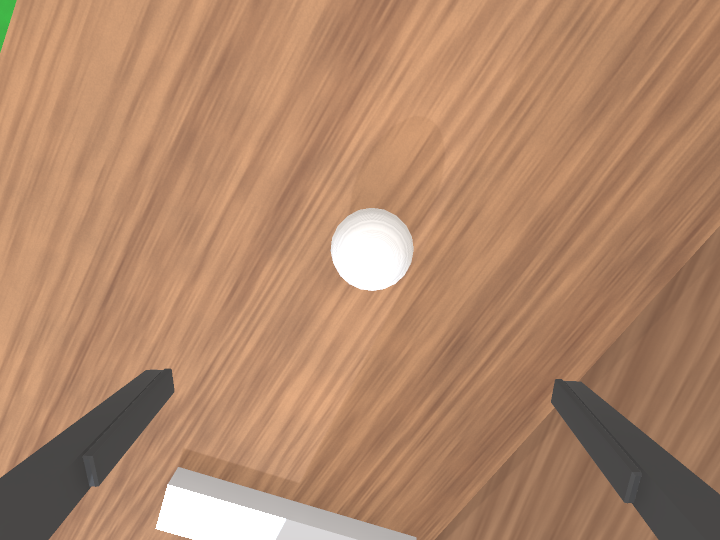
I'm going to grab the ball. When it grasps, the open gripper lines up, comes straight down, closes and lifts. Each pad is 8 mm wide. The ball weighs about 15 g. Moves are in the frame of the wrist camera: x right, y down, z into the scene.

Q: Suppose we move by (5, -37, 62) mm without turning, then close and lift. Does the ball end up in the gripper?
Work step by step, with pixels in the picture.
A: Open fingertips: (252, 257) and (495, 263)
Their height above the table: 19 mm
Way in: clear.
The fingers overlap it by 17 mm from their tips.
Width at the pads: 35 mm
Once gripped, the pads press on it about 15° from head-on.
Weight: about 15 g
Center of mass: (372, 249), 5 mm horizontally from the middle of where it's gripped
The pads can hold that.
Answer: Yes

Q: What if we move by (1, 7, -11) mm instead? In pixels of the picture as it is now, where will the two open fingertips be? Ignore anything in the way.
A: (157, 420) and (576, 432)

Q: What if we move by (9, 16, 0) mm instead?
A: (205, 436) and (583, 447)
